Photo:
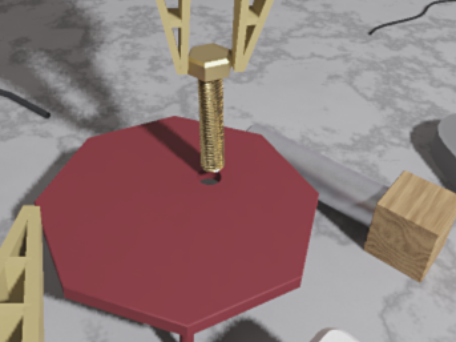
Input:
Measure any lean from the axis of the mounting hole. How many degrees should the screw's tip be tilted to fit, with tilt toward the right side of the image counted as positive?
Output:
-4°

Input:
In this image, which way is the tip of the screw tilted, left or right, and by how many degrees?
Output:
Right, 4 degrees

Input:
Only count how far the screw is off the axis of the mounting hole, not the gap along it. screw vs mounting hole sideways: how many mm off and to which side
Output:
1.2 mm, right

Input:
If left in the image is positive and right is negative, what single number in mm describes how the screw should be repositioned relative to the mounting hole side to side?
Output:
+1.2 mm

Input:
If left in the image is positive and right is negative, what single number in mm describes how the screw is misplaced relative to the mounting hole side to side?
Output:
-1.2 mm

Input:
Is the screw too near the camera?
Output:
No
